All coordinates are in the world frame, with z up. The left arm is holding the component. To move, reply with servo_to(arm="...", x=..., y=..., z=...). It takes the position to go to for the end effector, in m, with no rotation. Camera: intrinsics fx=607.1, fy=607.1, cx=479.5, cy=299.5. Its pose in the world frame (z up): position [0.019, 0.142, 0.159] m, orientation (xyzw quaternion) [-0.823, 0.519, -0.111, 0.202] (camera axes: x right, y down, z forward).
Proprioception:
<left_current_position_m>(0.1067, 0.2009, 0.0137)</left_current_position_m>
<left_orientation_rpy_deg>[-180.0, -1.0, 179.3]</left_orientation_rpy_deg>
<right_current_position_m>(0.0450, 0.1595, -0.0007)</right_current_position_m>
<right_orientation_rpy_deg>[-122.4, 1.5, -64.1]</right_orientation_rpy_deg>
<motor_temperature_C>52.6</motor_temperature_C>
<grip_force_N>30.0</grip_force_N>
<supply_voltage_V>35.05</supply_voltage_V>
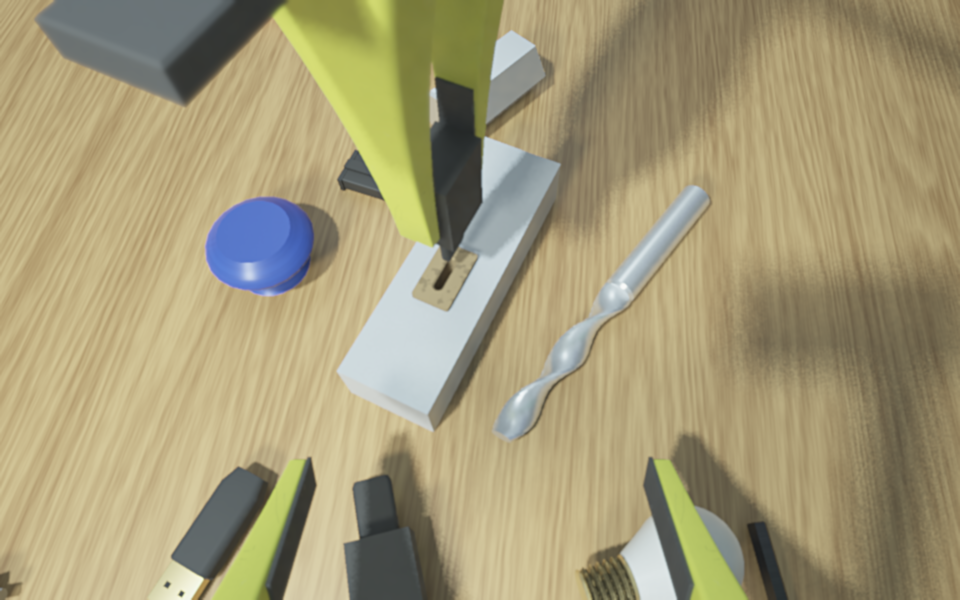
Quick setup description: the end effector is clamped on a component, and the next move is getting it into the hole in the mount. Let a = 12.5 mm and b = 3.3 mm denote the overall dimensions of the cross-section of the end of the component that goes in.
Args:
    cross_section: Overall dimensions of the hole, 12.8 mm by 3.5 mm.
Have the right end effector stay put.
servo_to(arm="right", x=0.0450, y=0.1595, z=-0.0007)
